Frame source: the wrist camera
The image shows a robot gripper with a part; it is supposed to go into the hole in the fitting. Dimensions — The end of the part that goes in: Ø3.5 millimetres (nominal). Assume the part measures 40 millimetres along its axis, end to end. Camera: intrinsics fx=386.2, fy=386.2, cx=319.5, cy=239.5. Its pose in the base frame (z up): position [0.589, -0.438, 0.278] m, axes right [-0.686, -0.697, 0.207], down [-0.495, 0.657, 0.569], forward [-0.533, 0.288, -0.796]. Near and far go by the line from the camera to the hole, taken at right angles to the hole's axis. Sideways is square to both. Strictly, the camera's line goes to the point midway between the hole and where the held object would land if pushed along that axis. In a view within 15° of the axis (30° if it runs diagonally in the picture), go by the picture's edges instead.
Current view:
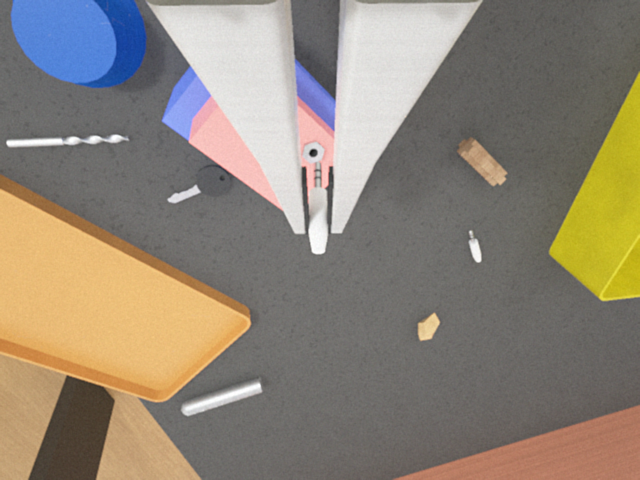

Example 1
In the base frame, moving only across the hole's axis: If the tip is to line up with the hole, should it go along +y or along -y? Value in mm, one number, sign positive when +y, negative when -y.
-0.2

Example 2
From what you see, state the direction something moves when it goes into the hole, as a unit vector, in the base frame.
[0.00, 0.00, -1.00]

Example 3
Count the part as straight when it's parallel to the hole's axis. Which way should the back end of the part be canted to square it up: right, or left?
It should be canted right.

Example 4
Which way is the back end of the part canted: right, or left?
It's canted left.
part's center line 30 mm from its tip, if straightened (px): (334, 198)

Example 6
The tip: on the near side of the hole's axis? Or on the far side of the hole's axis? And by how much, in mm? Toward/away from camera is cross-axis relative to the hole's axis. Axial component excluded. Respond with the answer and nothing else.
near side, 0.5 mm
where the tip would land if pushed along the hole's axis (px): (312, 152)

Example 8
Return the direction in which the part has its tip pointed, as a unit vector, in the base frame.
[0.23, -0.46, -0.86]
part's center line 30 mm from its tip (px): (318, 227)
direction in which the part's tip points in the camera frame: [-0.01, -0.90, 0.43]

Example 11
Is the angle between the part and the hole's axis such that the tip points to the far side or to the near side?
near side
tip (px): (317, 163)
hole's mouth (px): (313, 153)

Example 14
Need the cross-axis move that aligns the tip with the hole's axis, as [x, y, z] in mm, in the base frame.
[-0.6, -0.2, 0.0]
